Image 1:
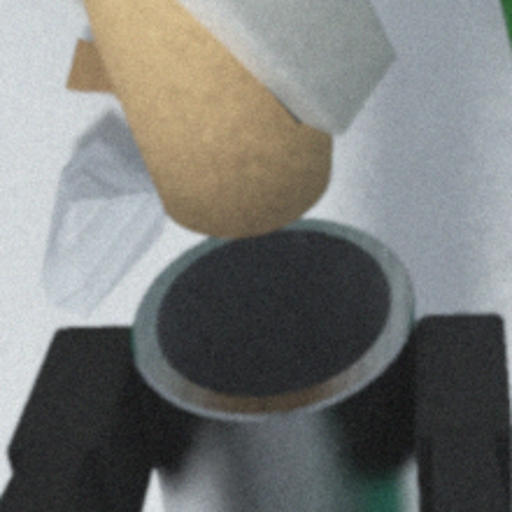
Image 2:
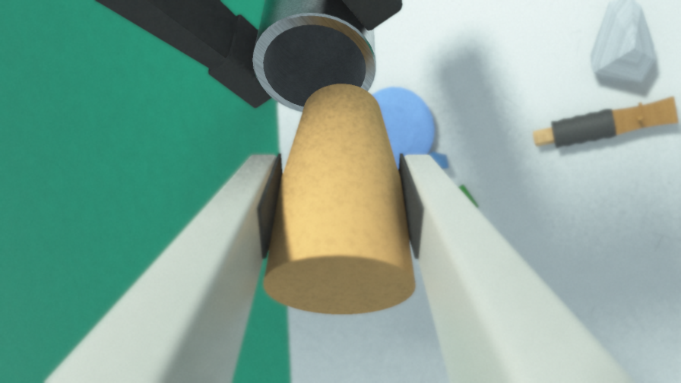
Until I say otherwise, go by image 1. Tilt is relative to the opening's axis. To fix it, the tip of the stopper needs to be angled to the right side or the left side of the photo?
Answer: It needs to be angled to the left side.
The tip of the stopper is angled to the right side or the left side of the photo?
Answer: It is angled to the right side.
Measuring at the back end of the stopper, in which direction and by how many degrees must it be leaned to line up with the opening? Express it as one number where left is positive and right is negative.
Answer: -2°
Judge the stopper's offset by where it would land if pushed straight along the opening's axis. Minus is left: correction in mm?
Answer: 1.5 mm
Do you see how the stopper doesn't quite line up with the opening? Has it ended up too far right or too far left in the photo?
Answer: It's ended up too far left.
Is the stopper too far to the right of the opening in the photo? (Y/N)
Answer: N
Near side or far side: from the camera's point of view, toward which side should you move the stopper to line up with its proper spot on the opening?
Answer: Near side
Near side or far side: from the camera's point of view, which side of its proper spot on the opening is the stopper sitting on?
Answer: Far side
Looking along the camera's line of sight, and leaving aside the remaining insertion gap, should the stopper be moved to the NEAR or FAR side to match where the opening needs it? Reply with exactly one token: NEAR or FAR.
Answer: NEAR
